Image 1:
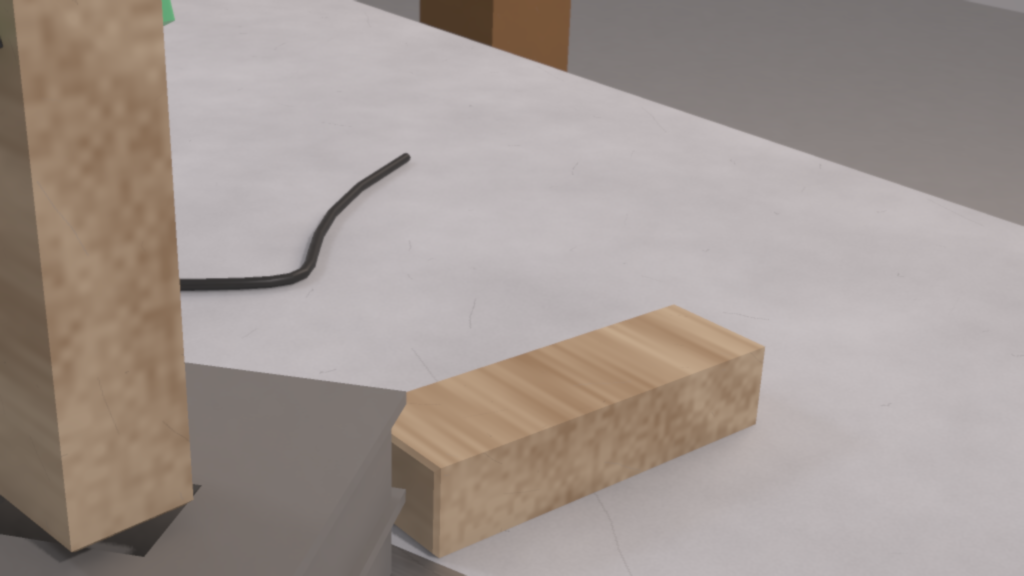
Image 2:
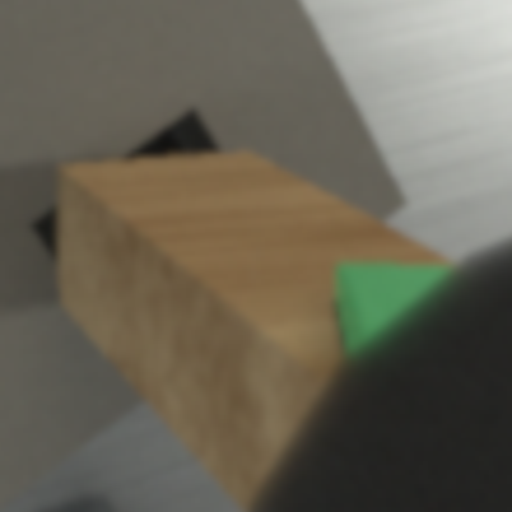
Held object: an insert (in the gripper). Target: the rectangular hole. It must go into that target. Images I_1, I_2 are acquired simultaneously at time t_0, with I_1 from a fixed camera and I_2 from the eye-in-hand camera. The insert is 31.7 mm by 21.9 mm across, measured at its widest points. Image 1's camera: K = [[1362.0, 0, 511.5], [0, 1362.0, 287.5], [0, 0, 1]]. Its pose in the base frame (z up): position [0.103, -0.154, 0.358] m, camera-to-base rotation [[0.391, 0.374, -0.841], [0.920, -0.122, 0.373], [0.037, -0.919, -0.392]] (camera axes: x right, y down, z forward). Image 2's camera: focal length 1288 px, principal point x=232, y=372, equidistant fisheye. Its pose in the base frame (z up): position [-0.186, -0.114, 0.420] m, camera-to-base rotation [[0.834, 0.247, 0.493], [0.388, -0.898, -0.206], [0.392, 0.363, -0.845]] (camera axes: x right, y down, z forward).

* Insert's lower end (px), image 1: x=82, y=491
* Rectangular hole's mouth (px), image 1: x=84, y=505
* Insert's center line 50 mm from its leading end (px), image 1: x=54, y=207
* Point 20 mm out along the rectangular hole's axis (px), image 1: x=73, y=399
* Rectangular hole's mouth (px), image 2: x=147, y=219
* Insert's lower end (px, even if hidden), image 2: x=153, y=224
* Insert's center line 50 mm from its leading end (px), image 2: x=289, y=329
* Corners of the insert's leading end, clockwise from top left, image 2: x=62, y=169, x=241, y=156, x=237, y=274, x=63, y=293
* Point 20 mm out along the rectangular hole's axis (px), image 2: x=193, y=254
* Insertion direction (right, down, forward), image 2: [-0.39, -0.36, 0.85]
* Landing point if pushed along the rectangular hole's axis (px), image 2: x=147, y=219
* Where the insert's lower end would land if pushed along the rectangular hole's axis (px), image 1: x=84, y=505
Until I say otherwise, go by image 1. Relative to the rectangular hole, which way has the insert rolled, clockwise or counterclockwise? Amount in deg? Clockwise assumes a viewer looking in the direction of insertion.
Clockwise, 32°
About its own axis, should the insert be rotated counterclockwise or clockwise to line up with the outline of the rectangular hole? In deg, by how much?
Counterclockwise, 32°
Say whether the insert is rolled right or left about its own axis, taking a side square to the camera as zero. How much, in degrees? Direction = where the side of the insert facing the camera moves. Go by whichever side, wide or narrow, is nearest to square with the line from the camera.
Right, 27°
